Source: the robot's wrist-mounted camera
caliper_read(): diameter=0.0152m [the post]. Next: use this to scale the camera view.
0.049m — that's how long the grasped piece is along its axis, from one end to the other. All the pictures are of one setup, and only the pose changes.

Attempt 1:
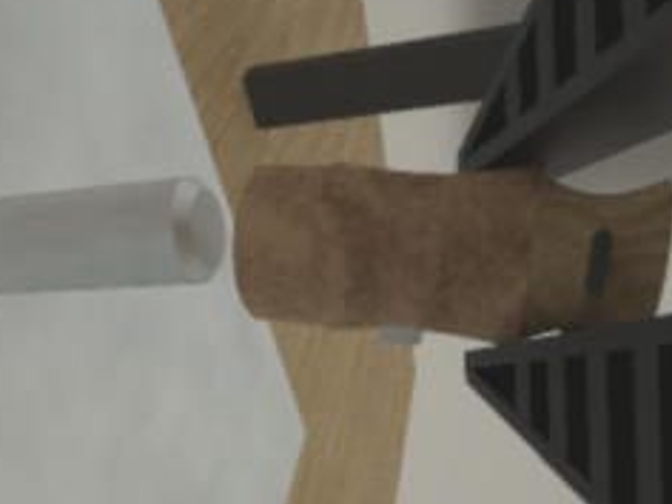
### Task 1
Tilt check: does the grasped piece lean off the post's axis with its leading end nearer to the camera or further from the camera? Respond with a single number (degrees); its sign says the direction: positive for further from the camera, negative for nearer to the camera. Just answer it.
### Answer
2
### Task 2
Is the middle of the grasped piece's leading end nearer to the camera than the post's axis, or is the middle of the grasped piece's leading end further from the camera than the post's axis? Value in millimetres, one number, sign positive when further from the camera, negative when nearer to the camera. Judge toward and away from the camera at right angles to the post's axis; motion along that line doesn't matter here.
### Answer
-0.8
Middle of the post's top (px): (209, 229)

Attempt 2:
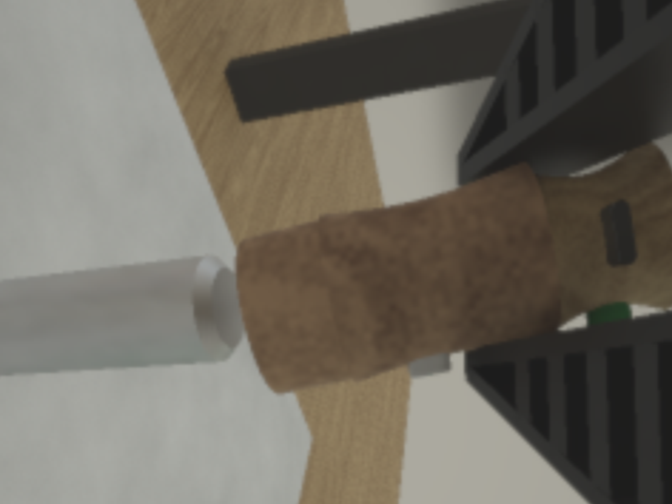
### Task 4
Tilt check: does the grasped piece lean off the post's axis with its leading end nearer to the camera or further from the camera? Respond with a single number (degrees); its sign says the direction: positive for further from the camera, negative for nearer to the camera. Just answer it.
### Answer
-8
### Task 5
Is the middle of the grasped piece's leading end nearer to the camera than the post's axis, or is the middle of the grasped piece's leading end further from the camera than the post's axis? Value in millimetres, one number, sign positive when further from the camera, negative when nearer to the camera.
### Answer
-3.5
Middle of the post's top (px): (229, 307)

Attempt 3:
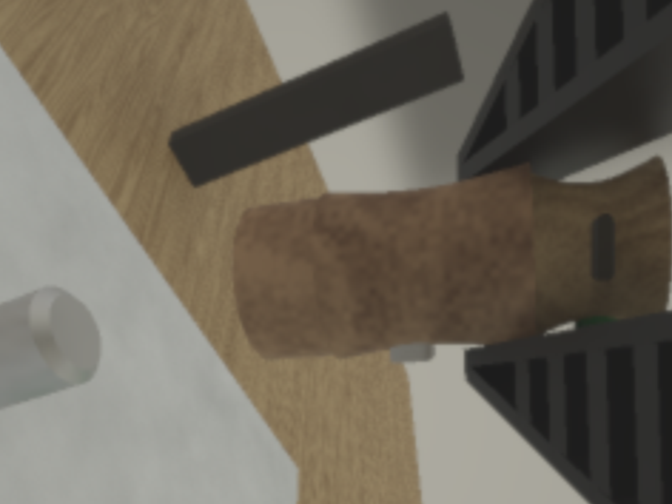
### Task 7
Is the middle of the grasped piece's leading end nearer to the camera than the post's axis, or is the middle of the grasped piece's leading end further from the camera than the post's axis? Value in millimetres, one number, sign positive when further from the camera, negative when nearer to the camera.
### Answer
3.2
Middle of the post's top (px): (76, 331)

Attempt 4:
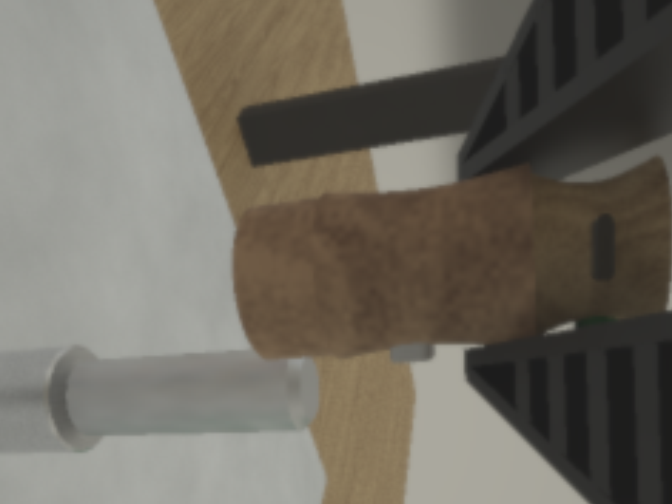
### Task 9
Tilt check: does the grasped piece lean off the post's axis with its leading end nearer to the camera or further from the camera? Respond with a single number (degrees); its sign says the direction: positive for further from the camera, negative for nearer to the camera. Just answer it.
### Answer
0
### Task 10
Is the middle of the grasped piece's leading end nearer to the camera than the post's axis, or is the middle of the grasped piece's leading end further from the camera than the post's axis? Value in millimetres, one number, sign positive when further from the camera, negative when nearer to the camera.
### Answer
-24.1
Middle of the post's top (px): (310, 388)

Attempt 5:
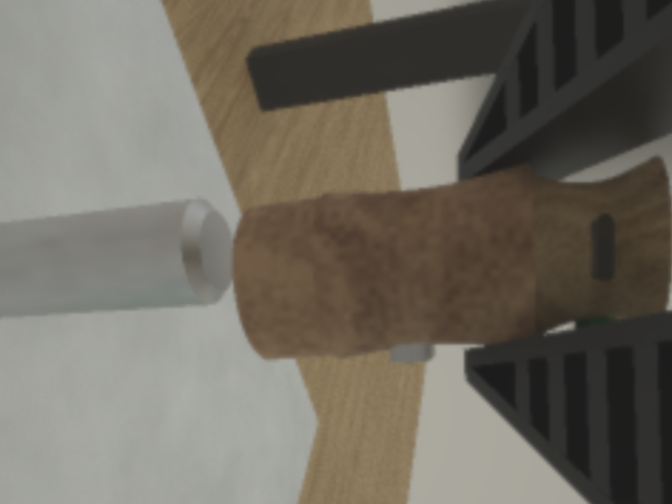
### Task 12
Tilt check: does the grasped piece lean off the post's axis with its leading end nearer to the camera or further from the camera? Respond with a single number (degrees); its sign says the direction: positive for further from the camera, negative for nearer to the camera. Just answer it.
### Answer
-1
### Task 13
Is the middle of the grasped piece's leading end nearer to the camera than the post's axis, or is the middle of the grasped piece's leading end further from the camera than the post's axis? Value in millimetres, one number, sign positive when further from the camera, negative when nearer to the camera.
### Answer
-2.2
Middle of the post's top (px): (218, 251)

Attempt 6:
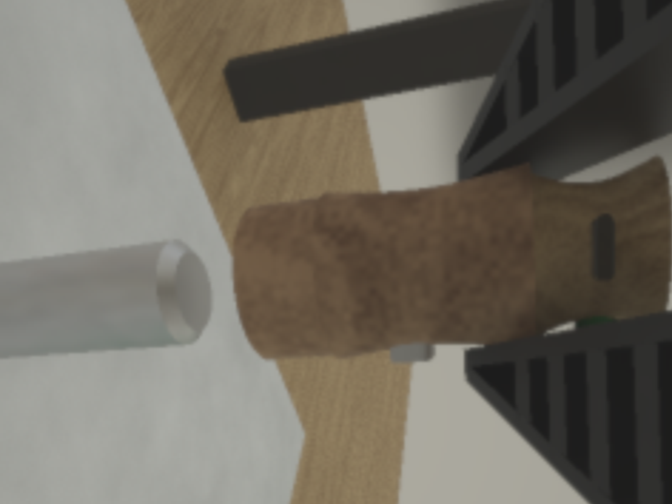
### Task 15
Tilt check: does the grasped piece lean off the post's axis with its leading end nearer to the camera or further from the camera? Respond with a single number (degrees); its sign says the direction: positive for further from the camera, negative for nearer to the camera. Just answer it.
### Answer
0
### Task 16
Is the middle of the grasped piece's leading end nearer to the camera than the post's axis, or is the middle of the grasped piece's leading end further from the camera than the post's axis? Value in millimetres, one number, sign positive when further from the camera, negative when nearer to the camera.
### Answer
0.0
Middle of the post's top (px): (194, 291)

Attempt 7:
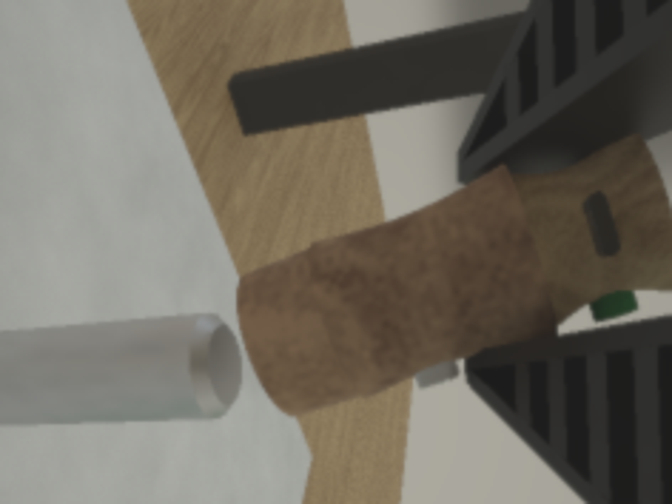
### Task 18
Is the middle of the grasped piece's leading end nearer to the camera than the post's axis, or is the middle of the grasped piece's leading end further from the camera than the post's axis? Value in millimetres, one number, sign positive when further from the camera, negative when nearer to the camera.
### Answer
1.1
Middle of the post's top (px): (226, 365)

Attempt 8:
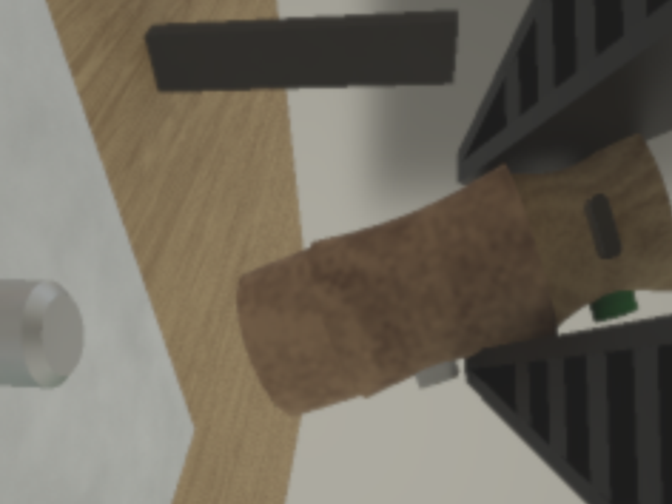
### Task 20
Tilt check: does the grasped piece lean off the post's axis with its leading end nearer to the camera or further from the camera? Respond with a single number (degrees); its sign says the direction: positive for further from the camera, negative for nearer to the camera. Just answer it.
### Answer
8
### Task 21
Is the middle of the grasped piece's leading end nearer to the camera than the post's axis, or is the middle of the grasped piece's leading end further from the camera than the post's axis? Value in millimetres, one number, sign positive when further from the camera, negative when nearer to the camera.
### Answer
4.1
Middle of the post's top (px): (64, 335)
